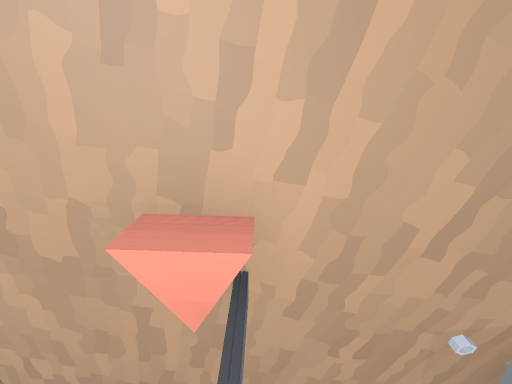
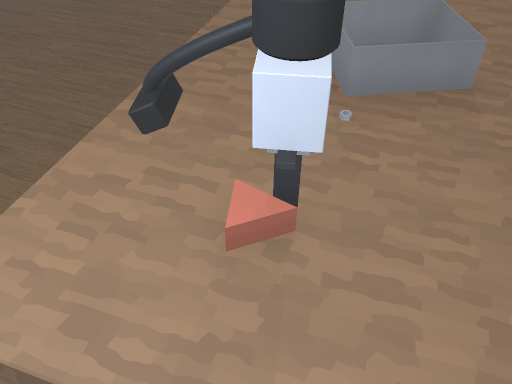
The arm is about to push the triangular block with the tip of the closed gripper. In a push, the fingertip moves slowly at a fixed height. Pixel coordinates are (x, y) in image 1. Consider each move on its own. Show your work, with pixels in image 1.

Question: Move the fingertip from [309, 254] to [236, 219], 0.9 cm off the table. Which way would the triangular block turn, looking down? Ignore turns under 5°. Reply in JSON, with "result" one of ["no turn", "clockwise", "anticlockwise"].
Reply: Center of mass: [194, 260]
Looking along the push, its line passes 3.1 cm right of the center of mass.
Pushing on the right turns it counterclockwise.
Answer: {"result": "anticlockwise"}

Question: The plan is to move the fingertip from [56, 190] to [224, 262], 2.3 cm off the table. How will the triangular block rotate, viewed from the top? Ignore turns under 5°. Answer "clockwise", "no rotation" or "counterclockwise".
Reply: Center of mass: [194, 260]
Looking along the push, its line passes 1.5 cm left of the center of mass.
Pushing on the left turns it clockwise.
Answer: clockwise

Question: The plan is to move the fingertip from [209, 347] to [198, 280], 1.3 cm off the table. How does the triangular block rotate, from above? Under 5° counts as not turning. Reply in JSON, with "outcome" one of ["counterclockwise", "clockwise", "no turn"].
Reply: Center of mass: [194, 260]
The line of the push goes through the center of mass.
That leaves almost no lever to turn it.
Answer: {"outcome": "no turn"}

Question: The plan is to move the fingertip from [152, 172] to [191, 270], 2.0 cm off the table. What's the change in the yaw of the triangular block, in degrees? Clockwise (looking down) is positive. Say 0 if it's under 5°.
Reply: Center of mass: [194, 260]
The line of the push goes through the center of mass.
That leaves almost no lever to turn it.
Answer: 0

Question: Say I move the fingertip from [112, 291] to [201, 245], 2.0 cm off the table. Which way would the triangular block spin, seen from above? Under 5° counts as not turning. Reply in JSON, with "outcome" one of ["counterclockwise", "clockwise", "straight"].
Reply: Center of mass: [194, 260]
Looking along the push, its line passes 0.9 cm left of the center of mass.
Pushing on the left turns it clockwise.
Answer: {"outcome": "clockwise"}
